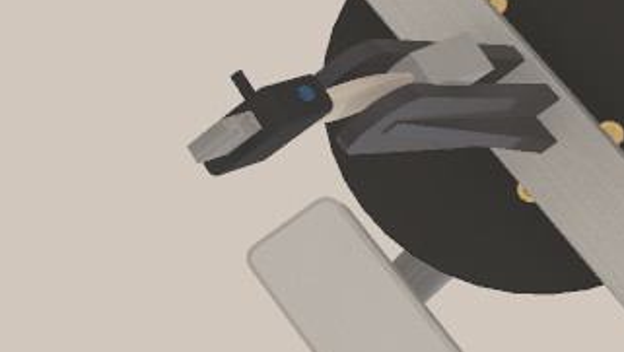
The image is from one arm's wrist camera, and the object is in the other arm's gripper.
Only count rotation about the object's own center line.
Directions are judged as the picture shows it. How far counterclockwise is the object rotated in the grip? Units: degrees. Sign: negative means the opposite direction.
-6

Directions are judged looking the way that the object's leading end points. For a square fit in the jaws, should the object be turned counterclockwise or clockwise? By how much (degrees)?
clockwise, 6 degrees

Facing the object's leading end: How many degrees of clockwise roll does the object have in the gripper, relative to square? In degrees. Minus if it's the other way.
6

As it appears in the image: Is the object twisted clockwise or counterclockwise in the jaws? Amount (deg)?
clockwise, 6 degrees

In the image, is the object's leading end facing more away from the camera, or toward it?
toward
